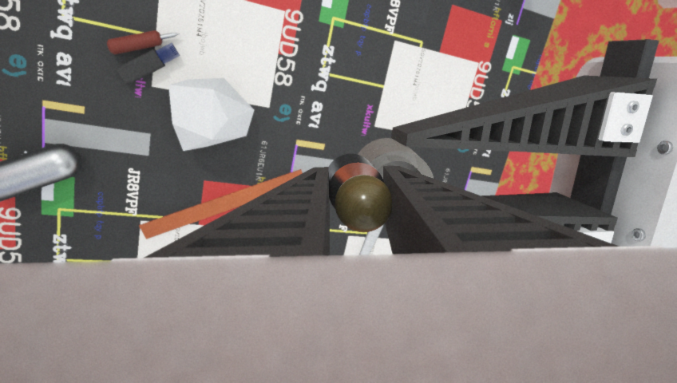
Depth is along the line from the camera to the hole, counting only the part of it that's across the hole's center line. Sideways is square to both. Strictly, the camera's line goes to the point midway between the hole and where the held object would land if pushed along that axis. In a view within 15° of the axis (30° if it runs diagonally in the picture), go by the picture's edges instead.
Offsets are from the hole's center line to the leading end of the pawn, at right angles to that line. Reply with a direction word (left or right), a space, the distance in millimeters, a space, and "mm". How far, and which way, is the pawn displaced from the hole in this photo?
left 12.1 mm
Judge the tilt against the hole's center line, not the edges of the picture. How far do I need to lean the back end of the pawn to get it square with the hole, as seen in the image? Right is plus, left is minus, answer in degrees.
-3.3°
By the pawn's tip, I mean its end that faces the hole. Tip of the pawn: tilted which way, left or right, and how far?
3.3° to the left
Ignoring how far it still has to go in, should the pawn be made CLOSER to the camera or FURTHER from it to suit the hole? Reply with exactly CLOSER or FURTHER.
FURTHER
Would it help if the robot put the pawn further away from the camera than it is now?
Yes
